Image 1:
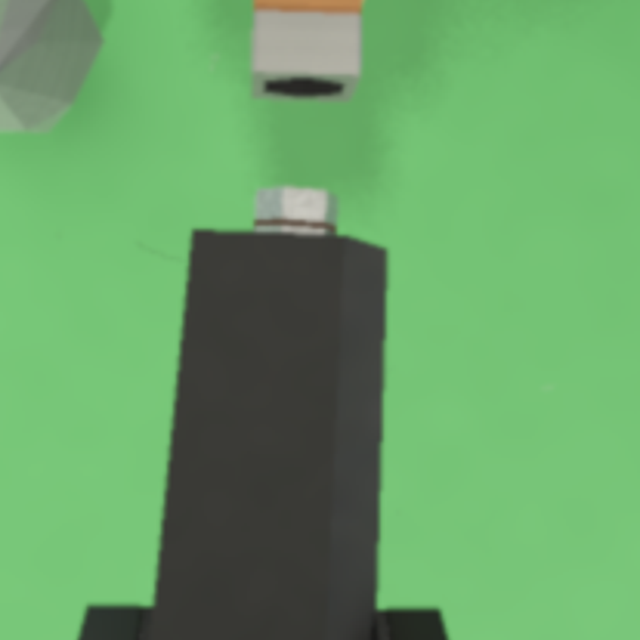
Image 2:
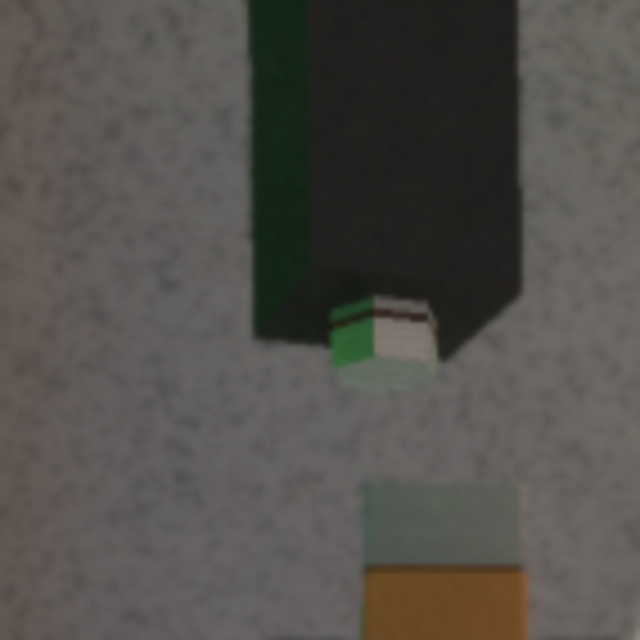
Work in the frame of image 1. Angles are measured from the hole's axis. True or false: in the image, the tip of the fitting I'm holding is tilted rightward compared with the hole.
True

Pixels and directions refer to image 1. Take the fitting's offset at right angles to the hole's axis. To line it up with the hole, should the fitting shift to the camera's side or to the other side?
the camera's side

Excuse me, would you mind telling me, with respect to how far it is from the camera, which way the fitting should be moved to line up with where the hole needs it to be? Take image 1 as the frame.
Nearer the camera
